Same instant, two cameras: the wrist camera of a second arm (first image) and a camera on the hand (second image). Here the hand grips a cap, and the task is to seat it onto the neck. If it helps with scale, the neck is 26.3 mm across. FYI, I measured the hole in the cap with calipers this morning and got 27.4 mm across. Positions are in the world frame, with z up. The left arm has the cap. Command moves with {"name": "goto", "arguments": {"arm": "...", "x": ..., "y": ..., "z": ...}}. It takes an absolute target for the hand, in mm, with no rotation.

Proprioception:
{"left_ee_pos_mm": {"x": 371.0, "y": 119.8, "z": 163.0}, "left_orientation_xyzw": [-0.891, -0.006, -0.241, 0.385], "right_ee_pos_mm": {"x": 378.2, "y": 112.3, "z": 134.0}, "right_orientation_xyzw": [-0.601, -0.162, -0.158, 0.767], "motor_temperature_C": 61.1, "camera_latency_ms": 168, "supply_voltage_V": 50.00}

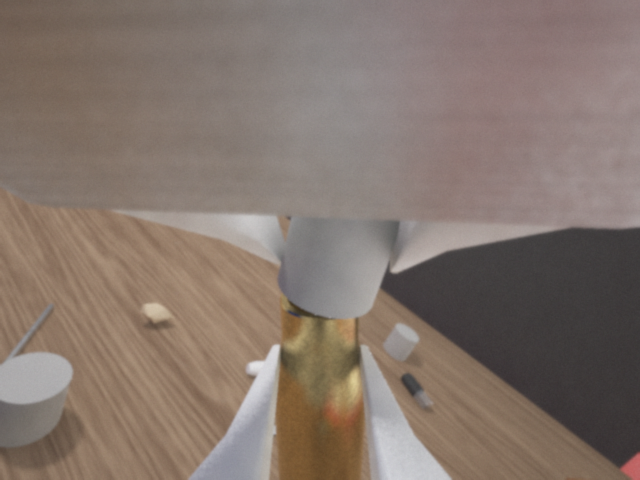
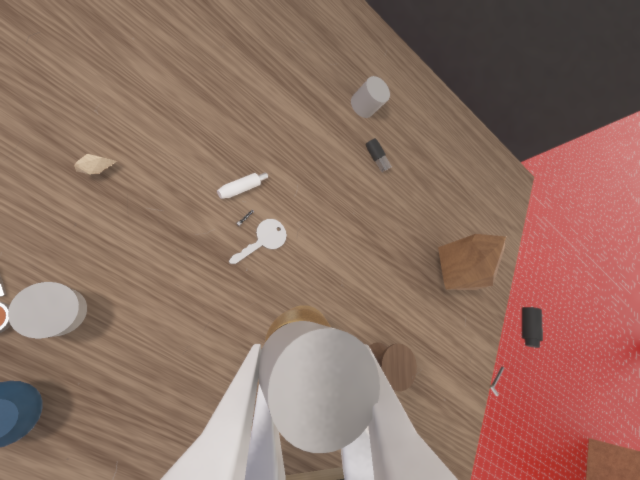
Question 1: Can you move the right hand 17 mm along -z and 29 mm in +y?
{"name": "goto", "arguments": {"arm": "right", "x": 378.2, "y": 141.3, "z": 117.0}}
